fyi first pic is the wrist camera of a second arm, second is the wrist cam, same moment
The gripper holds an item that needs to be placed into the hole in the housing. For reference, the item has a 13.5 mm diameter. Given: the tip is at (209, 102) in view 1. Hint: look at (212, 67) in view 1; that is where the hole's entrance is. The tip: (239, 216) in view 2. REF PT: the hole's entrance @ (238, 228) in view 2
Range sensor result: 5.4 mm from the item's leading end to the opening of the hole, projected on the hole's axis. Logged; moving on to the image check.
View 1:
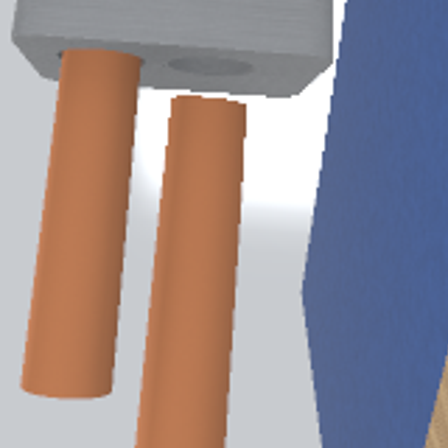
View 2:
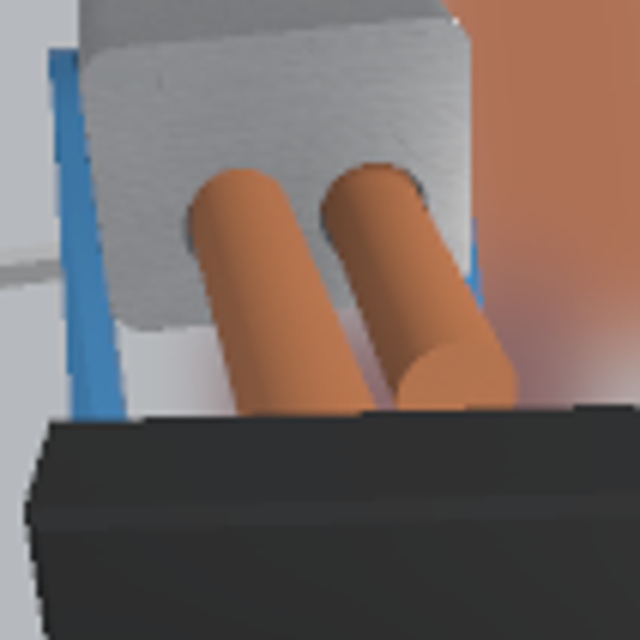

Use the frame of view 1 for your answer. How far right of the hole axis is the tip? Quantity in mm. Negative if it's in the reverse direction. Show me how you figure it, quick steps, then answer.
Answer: Tip at (209, 102), hole at (212, 67)
Gap along the axis ≈ 5.4 mm
Pushed straight in, it lands at (210, 71)
Its miss has a component of 1.0 px left
Scale that way ≈ 5.73 px/mm
Offset = 1.0 / 5.73 = 0.2 mm
Final answer: -0.2
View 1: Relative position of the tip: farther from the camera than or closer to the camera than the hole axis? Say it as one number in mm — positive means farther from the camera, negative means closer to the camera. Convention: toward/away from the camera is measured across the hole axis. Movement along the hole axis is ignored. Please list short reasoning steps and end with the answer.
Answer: View 1: tip at (209, 102), hole at (212, 67)
View 2: tip at (239, 216), hole at (238, 228)
Let g be the gap along the axis, d the offset away from view 1's camera, and s the offset to the right in view 1
s ≈ -0.2 mm
In view 1 it looks 6.1 mm out along the axis: 0.98 g + 0.2 d = 6.1
In view 2 it looks -1.5 mm out along the axis: 0.42 g - 0.9 d - 0.08 s = -1.5
Solving: g = 5.4 mm, d = 4.2 mm
Final answer: 4.2
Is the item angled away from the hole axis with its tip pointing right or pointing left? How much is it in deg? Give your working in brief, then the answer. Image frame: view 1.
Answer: Tip at (209, 102)
30 mm back along its center line: (193, 290)
If it were straight, that would be at (199, 291)
The difference has a component of 5.9 px left
At about 6.24 px/mm, that's 5.9 / 6.24 = 0.9 mm
Its back end leans asin(0.9 / 30) = 2° that way, so its tip points right
Final answer: 2 degrees right
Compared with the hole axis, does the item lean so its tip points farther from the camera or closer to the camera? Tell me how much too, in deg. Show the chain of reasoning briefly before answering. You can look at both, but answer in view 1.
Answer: If it were straight, the item would be seen about 81° from end-on
It's seen about 82° from end-on
Its back end leans 82 - 81 = 1° farther from the camera, so its tip points closer to the camera
Final answer: 1 degree closer
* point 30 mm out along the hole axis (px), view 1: (202, 256)
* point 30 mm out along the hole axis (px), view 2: (263, 332)
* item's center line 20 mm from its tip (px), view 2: (261, 281)
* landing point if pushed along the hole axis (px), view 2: (235, 200)
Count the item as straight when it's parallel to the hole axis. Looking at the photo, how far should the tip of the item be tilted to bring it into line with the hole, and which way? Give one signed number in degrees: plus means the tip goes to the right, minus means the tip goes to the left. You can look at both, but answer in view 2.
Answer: 2°
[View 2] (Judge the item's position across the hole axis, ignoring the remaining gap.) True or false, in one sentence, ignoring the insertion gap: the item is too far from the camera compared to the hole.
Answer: False, it is not too far from the camera.
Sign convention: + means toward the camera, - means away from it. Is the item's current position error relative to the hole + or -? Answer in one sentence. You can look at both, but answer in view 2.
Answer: The error is +.
